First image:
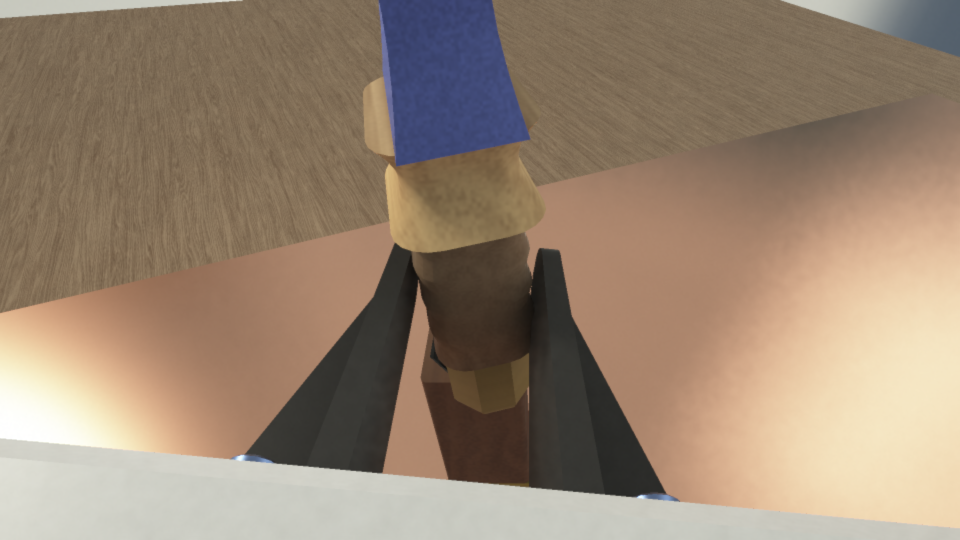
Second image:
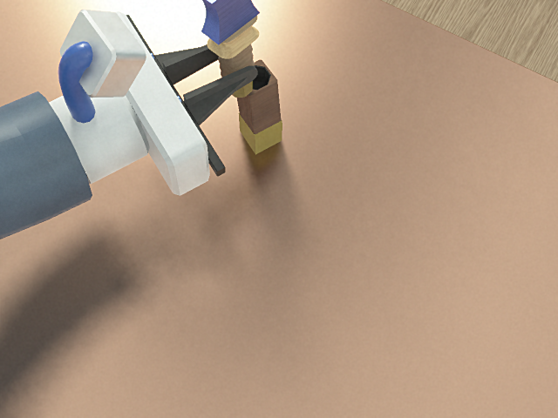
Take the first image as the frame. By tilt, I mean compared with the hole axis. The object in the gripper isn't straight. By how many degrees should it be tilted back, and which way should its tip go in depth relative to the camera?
2°, tip away from the camera
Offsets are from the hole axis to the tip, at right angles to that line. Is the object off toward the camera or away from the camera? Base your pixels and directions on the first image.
toward the camera
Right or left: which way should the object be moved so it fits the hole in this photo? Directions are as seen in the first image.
left
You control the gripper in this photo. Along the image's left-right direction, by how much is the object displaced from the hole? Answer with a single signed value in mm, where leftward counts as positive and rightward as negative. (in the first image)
-2.6 mm
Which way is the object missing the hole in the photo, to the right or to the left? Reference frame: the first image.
It's missing it to the right.
